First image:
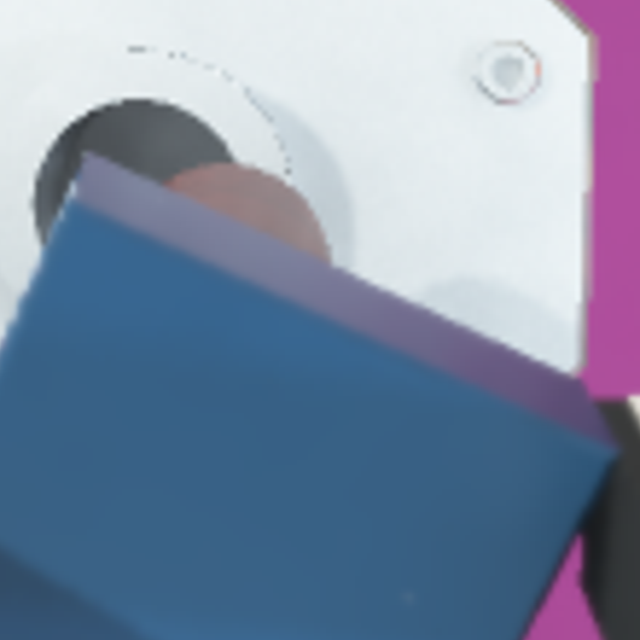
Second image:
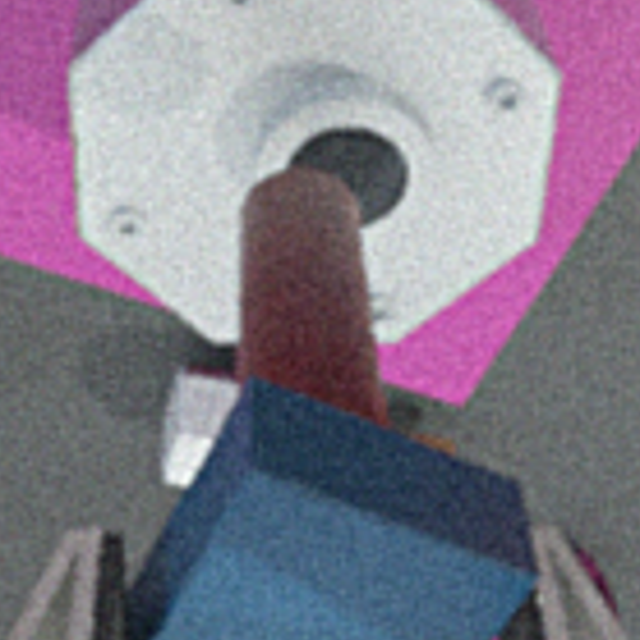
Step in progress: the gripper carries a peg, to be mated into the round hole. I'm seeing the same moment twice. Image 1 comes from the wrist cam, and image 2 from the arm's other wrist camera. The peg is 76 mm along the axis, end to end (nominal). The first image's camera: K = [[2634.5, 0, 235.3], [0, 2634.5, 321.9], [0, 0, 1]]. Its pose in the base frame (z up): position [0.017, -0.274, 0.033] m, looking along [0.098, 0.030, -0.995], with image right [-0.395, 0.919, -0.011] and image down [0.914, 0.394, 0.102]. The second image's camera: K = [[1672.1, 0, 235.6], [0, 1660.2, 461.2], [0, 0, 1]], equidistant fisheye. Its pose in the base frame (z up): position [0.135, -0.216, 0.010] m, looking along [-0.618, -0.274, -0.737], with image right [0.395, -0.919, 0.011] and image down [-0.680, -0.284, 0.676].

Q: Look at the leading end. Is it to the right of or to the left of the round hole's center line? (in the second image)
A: left

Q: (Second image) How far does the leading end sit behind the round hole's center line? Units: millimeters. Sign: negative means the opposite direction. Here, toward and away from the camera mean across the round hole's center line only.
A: -4.3

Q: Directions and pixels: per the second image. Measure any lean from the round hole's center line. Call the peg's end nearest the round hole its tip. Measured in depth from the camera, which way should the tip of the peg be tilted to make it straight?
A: Toward the camera
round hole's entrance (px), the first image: (139, 205)
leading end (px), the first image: (225, 265)
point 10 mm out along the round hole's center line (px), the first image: (132, 213)
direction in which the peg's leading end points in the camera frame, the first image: [0.00, -0.21, 0.98]
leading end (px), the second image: (298, 221)
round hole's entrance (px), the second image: (346, 179)
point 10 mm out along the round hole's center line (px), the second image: (351, 221)
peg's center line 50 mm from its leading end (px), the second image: (314, 460)
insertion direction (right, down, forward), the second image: [-0.01, -0.68, 0.74]
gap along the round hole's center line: 15.2 mm
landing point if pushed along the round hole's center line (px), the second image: (293, 156)
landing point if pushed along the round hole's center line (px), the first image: (228, 250)

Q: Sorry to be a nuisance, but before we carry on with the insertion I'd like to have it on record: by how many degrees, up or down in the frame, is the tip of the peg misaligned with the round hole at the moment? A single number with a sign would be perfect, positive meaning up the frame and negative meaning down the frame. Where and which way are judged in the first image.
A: +7°

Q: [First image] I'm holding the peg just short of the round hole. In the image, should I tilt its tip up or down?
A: Down
